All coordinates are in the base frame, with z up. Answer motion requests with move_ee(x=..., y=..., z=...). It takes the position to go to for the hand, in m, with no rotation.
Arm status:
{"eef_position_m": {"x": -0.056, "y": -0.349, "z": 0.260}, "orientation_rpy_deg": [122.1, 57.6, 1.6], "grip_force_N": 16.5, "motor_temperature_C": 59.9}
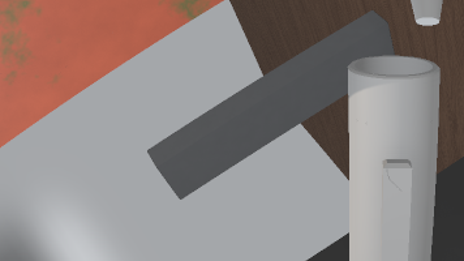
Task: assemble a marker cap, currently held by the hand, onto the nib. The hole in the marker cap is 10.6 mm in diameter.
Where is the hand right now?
{"x": -0.056, "y": -0.349, "z": 0.260}
